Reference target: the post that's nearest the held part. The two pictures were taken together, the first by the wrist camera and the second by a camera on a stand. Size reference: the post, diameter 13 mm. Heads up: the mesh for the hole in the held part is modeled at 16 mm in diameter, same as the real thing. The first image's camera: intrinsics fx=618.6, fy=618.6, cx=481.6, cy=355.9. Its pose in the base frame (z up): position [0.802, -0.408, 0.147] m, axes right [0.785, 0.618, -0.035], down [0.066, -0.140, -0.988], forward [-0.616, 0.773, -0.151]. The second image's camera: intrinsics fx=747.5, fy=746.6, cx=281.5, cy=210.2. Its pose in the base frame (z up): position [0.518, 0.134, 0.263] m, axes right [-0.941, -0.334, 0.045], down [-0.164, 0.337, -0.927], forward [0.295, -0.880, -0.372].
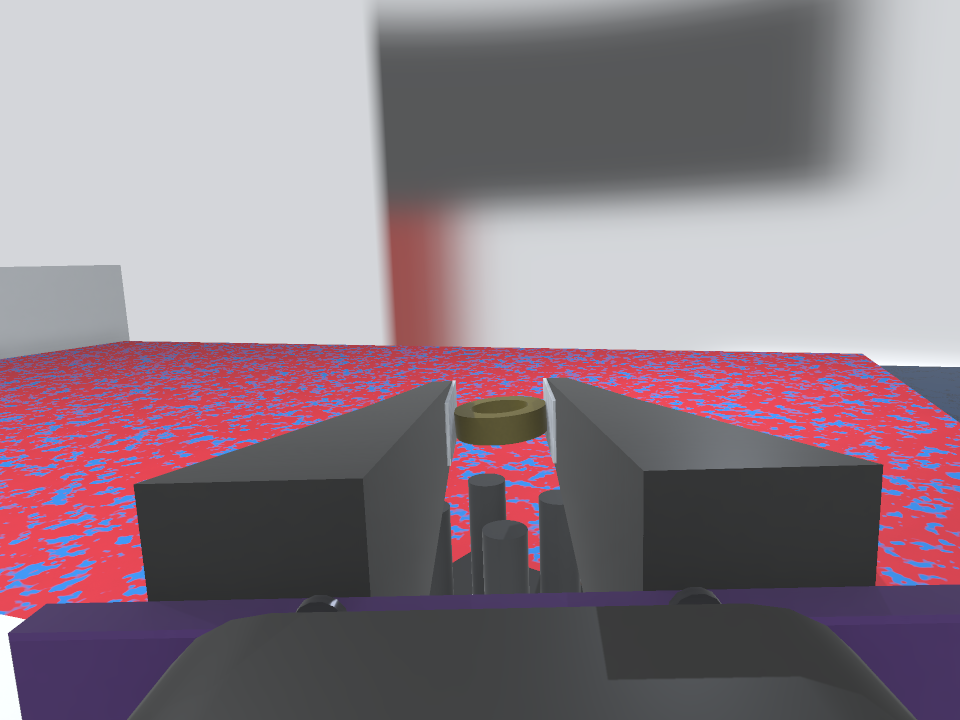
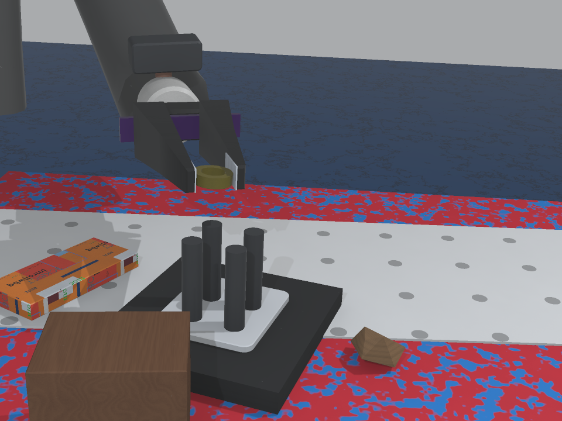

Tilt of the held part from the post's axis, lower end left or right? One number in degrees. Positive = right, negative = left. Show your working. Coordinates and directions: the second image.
Lower end at [212, 182]
10 mm back along its center line: [213, 167]
If it were straight, that would be at [212, 167]
The difference has a component of 1.0 px right
At about 1.59 px/mm, that's 1.0 / 1.59 = 0.6 mm
Its top leans asin(0.6 / 10) = 3° that way, so its lower end points left
Answer: -3
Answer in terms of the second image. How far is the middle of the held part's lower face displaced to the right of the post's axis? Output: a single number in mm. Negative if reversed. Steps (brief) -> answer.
Lower end at [212, 182], post at [212, 223]
Gap along the axis ≈ 28.4 mm
Pushed straight on, it lands at [211, 223]
Its miss has a component of 0.1 px left
Scale that way ≈ 1.55 px/mm
Offset = 0.1 / 1.55 = 0.1 mm
Answer: -0.1
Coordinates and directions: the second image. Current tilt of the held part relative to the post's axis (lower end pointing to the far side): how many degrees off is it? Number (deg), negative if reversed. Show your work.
If it were straight, the held part would be seen about 70° from end-on
It's seen about 70° from end-on
Its top leans 70 - 70 = 0°
Answer: 0
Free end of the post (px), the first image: [504, 529]
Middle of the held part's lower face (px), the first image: [501, 432]
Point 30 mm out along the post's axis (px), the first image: [501, 426]
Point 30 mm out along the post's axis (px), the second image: [212, 180]
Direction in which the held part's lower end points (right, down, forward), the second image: [-0.11, 0.93, 0.36]
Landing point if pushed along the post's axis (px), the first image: [504, 529]
